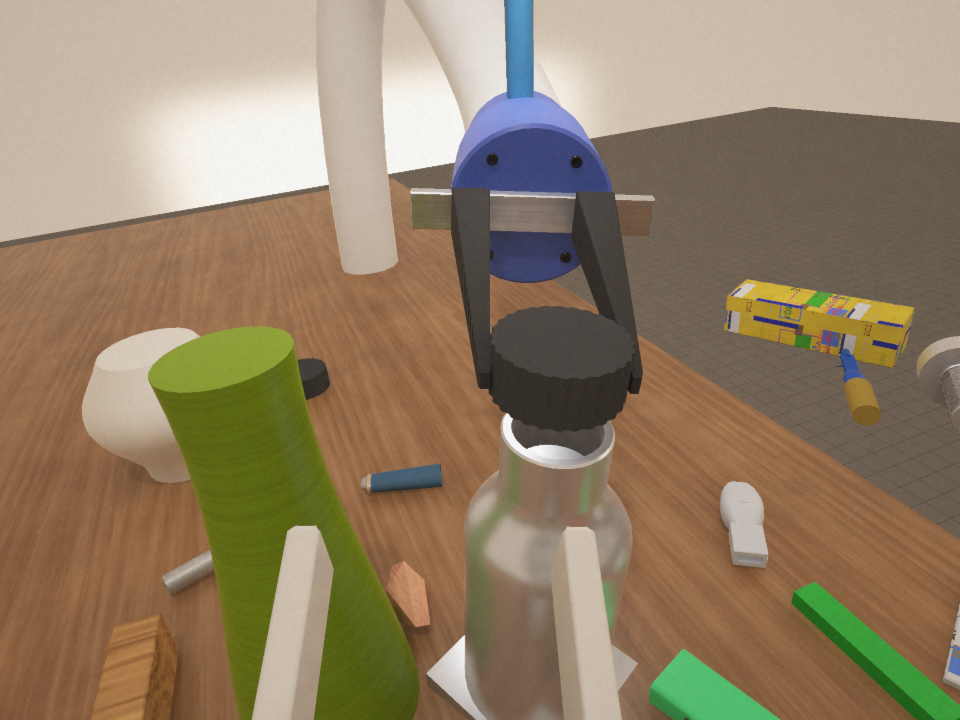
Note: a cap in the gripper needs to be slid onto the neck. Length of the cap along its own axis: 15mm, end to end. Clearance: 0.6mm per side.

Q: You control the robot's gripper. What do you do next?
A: Move the cap 1.4 mm right. Then push it straight on.
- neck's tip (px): (557,427)
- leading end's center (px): (556,388)
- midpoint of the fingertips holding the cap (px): (560,383)
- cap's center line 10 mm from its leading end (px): (560,356)
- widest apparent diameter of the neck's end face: 110 px
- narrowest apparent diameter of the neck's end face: 69 px
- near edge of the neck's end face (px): (554,464)
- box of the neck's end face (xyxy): [503, 395, 612, 465]
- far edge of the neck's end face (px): (560,395)
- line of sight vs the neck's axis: 51°
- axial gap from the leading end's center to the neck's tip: 12.5 mm
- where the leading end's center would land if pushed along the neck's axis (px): (552,426)
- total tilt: 2°
